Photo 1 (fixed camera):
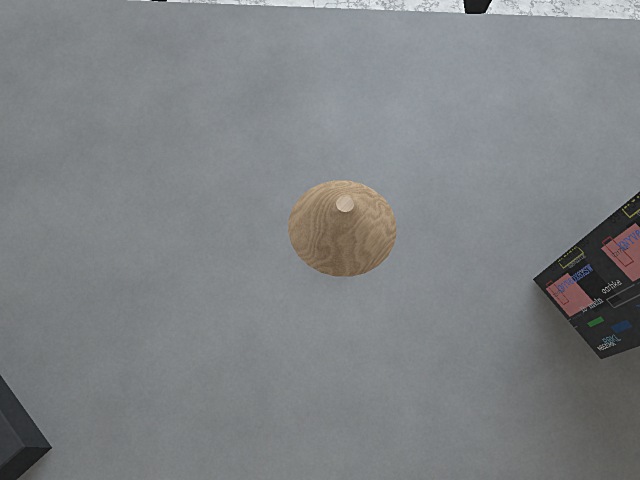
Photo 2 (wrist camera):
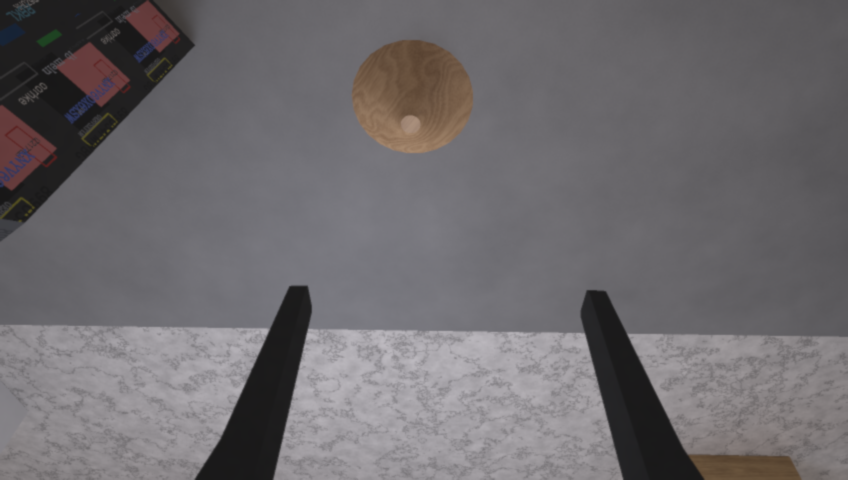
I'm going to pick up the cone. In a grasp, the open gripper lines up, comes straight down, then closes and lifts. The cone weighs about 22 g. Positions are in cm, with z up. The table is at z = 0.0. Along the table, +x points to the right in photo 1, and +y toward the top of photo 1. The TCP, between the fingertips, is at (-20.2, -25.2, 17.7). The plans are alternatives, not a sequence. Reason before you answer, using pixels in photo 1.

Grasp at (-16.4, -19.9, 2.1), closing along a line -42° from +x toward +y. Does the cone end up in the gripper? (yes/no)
Open fingertips: (335, 144) and (427, 210)
Their height above the table: 2.1 cm
Way in: clear.
Between the pads: nothing. They close 1.4 cm short of it.
Answer: no

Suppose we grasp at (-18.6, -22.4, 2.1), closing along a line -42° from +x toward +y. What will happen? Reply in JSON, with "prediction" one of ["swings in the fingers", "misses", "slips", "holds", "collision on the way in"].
Open fingertips: (298, 178) and (391, 249)
Their height above the table: 2.1 cm
Way in: clear.
The fingers overlap it by 0.6 cm from their tips.
They meet a corner or a slope.
That's too steep for friction to hold.
Answer: {"prediction": "slips"}
